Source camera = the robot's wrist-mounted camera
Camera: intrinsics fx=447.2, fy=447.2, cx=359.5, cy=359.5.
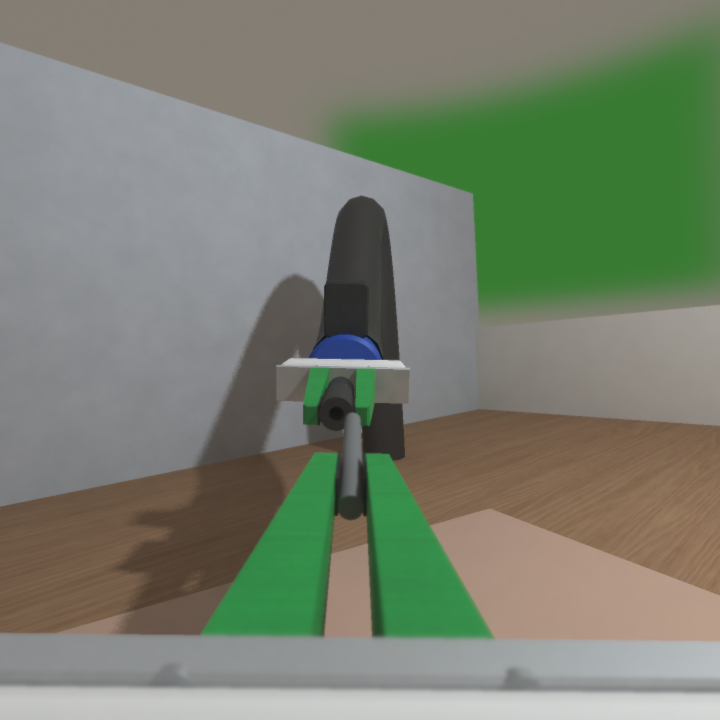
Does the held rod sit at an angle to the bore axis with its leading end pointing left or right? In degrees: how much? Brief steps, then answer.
Leading end at (352, 420)
50 mm back along its center line: (351, 468)
If it were straight, that would be at (351, 462)
The difference has a component of 0.4 px left
At about 3.4 px/mm, that's 0.4 / 3.4 = 0.1 mm
Its tail end leans asin(0.1 / 50) = 0° that way
Answer: 0°

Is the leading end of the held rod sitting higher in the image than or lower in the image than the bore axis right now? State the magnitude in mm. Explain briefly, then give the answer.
Leading end at (352, 420), bore at (336, 414)
Gap along the axis ≈ 17.8 mm
Pushed straight in, it lands at (352, 410)
Its miss has a component of 3.6 px up in the image
Scale that way ≈ 2.21 px/mm
Offset = 3.6 / 2.21 = 1.6 mm
Answer: higher, 1.6 mm

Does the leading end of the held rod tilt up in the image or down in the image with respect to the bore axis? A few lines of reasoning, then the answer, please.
Leading end at (352, 420)
50 mm back along its center line: (351, 468)
If it were straight, that would be at (351, 462)
The difference has a component of 6.1 px down in the image
At about 3.29 px/mm, that's 6.1 / 3.29 = 1.9 mm
Its tail end leans asin(1.9 / 50) = 2° that way, so its leading end points up in the image
Answer: up
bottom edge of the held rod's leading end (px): (352, 427)
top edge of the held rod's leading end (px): (352, 412)
